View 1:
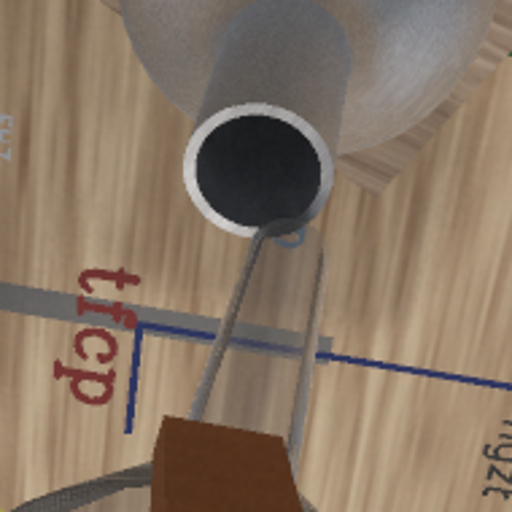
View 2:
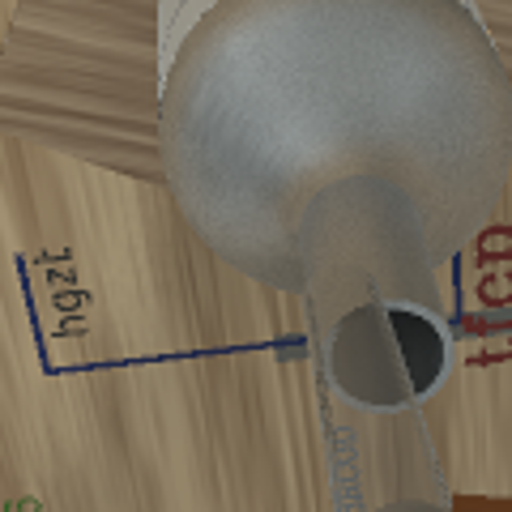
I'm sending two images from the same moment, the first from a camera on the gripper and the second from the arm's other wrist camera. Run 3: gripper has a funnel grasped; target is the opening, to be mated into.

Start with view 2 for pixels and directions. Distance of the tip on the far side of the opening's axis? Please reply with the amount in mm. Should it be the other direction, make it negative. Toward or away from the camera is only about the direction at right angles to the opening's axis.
-10.8
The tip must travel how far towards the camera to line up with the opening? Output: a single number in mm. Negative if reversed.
-10.8
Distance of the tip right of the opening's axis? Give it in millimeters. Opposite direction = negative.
-4.4
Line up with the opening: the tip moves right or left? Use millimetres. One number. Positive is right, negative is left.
4.4
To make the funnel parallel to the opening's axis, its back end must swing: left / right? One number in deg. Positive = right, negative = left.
-2
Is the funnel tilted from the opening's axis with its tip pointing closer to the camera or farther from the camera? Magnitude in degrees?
Closer, 1°
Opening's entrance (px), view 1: [257, 172]
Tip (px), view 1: [289, 255]
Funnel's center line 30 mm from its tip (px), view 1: [254, 390]
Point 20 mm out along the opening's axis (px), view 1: [238, 255]
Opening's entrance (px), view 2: [387, 358]
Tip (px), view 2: [340, 298]
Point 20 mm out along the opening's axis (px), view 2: [407, 449]
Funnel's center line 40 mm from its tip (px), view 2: [389, 495]
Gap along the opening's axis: 0.3 mm
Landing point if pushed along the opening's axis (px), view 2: [340, 296]
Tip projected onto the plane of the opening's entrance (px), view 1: [289, 253]
